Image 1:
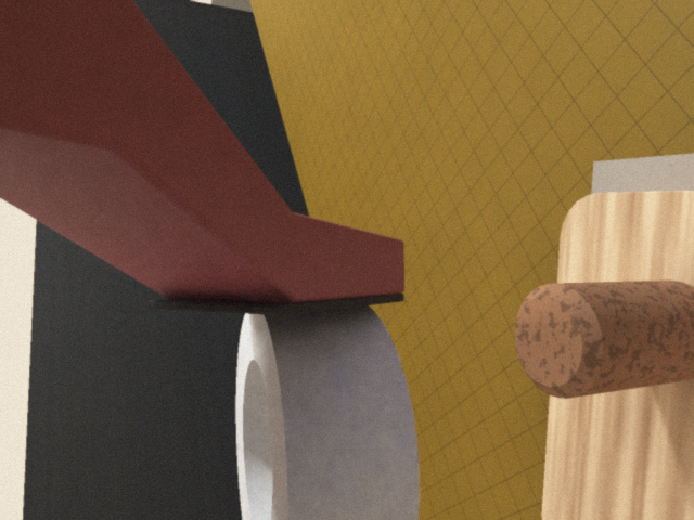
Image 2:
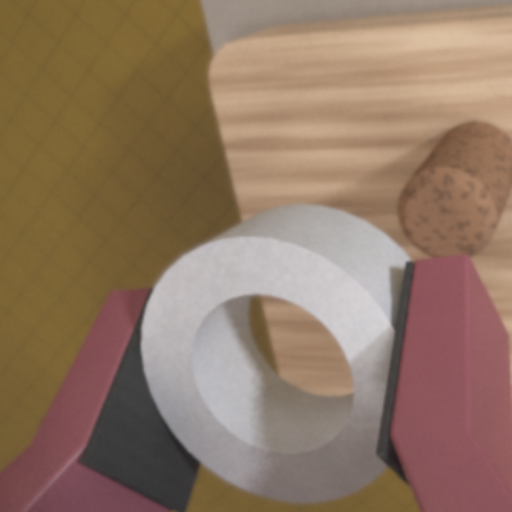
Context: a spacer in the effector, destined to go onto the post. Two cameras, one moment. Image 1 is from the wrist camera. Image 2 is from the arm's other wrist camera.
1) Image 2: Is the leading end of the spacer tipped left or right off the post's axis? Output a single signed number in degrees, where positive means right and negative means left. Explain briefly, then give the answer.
Leading end at (318, 327)
10 mm back along its center line: (285, 360)
If it were straight, that would be at (288, 368)
The difference has a component of 1.6 px left
At about 7.37 px/mm, that's 1.6 / 7.37 = 0.2 mm
Its rear end leans asin(0.2 / 10) = 1° that way, so its leading end points right
Final answer: 1
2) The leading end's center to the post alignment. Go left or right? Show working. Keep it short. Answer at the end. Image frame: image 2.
Leading end at (318, 327), post at (443, 219)
Gap along the axis ≈ 33.6 mm
Pushed straight on, it lands at (390, 228)
Its miss has a component of 53.7 px left
Scale that way ≈ 5.41 px/mm
Offset = 53.7 / 5.41 = 9.9 mm
Final answer: right
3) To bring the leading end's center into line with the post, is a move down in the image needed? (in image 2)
no
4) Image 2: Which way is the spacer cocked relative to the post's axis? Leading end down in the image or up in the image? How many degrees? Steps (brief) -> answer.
Leading end at (318, 327)
10 mm back along its center line: (285, 360)
If it were straight, that would be at (288, 368)
The difference has a component of 7.6 px up in the image
At about 6.58 px/mm, that's 7.6 / 6.58 = 1.2 mm
Its rear end leans asin(1.2 / 10) = 7° that way, so its leading end points down in the image
Final answer: 7° down
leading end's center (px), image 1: (360, 435)
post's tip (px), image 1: (545, 341)
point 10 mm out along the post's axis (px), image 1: (496, 345)
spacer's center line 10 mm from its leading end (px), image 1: (287, 443)
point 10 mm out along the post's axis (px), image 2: (429, 244)
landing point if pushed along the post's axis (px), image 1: (548, 406)
